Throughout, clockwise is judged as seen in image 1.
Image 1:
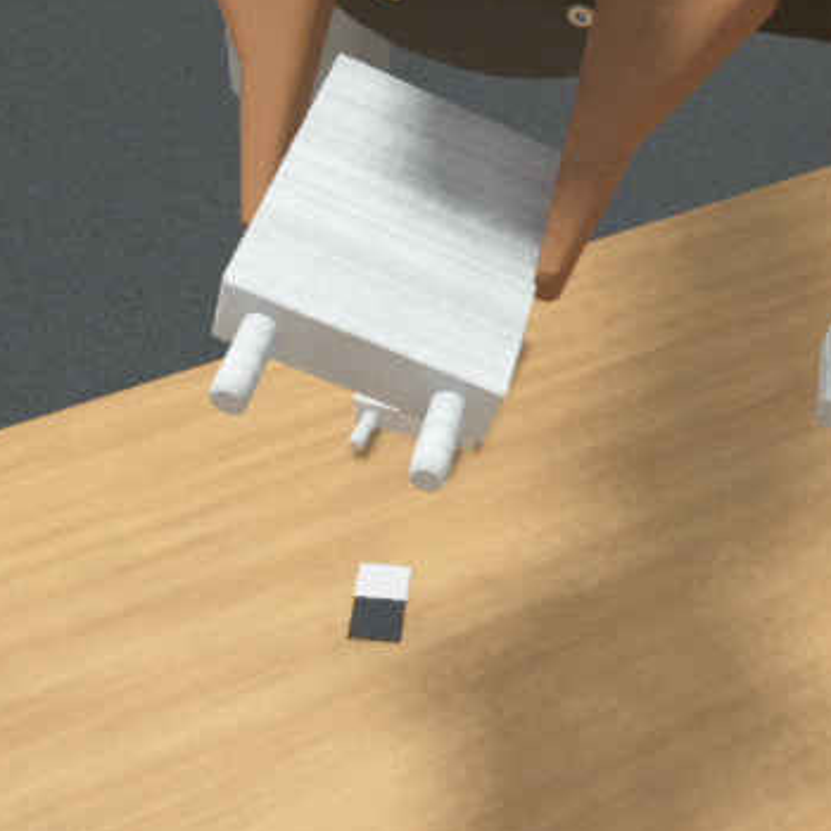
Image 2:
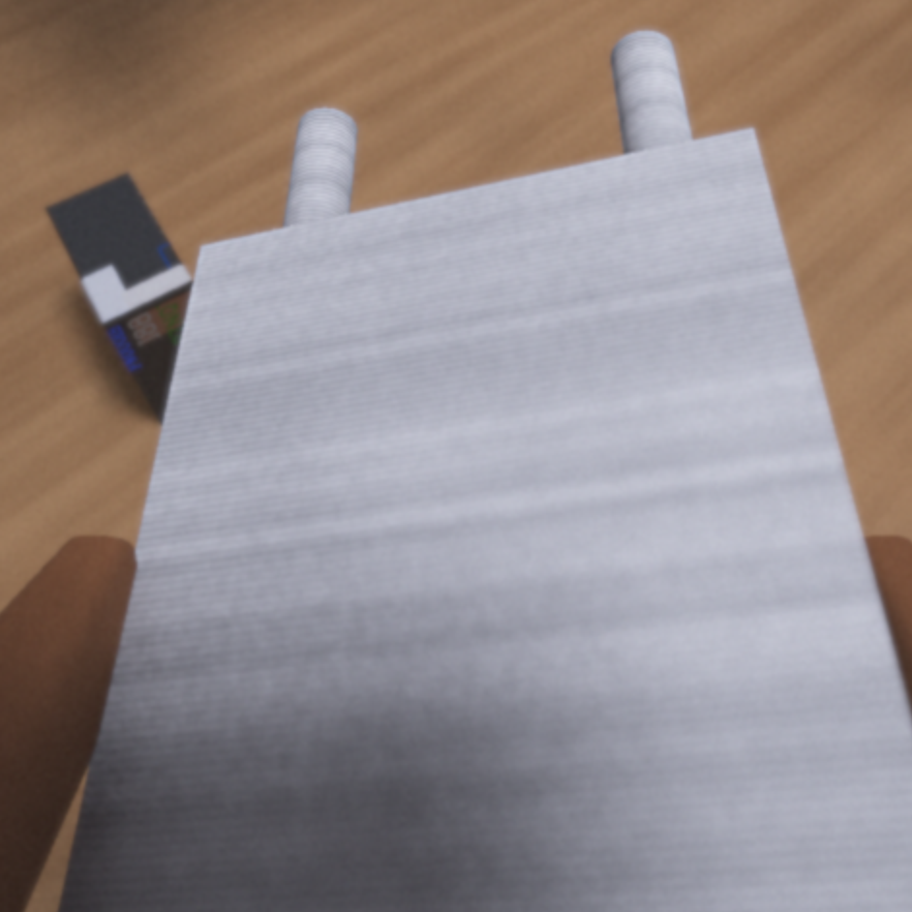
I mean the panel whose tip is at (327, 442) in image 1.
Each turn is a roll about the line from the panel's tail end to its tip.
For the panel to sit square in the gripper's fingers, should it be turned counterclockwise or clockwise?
Counterclockwise
